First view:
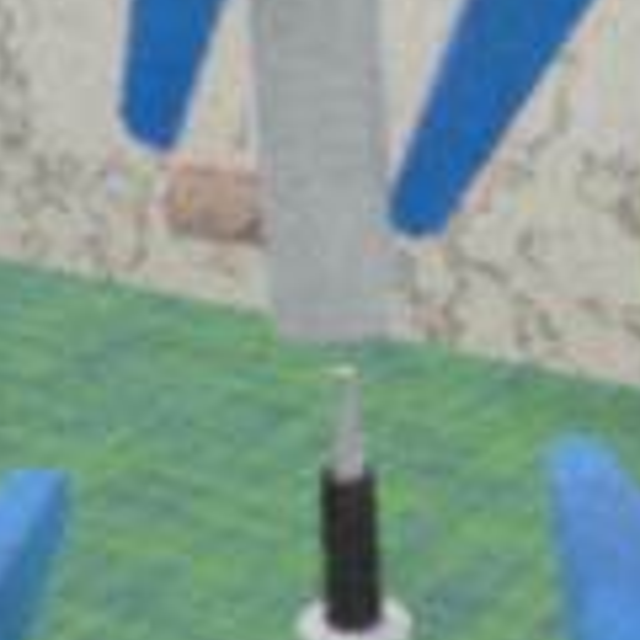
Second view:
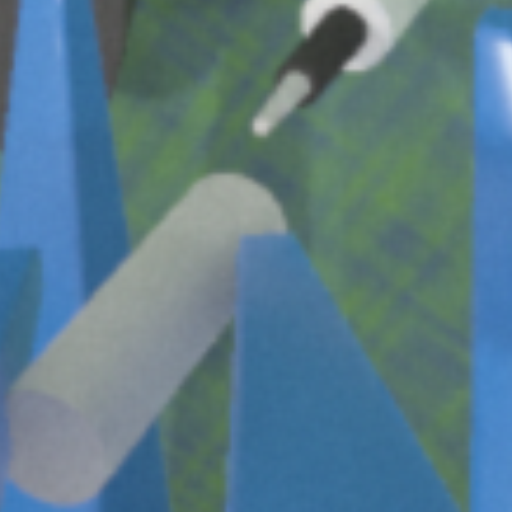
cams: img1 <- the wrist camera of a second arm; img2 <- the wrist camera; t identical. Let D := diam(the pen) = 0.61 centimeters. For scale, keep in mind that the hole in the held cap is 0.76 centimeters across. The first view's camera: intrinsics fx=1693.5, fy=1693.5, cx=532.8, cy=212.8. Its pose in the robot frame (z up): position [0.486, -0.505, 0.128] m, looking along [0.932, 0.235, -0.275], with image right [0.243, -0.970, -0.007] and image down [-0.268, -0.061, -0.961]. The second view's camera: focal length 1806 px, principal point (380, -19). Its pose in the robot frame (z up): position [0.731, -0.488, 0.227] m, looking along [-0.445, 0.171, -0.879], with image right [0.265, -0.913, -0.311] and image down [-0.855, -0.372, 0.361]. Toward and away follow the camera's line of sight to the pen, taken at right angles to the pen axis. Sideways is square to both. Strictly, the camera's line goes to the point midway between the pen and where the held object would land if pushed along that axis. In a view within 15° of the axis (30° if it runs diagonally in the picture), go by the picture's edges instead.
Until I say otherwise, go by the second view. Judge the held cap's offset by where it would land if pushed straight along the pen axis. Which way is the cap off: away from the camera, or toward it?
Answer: away

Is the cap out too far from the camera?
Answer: Yes

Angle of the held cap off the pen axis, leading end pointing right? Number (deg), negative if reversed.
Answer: 1

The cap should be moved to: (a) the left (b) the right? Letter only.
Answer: a

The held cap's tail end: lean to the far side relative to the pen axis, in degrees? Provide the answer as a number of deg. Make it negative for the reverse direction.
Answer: 1
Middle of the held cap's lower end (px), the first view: (334, 324)
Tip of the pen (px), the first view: (343, 370)
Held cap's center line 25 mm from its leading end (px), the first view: (317, 55)
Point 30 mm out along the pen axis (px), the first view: (331, 65)
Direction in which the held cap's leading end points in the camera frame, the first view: [0.03, 0.96, 0.28]
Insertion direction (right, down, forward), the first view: [0.01, 0.96, 0.28]
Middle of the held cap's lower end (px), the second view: (236, 221)
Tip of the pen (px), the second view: (261, 126)
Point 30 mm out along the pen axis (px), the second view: (139, 268)
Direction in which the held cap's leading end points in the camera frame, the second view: [0.33, -0.36, 0.87]
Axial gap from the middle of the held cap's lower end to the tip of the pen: 7.4 mm
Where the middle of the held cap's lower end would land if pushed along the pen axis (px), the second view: (262, 188)
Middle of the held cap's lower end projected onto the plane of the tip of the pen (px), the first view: (337, 399)
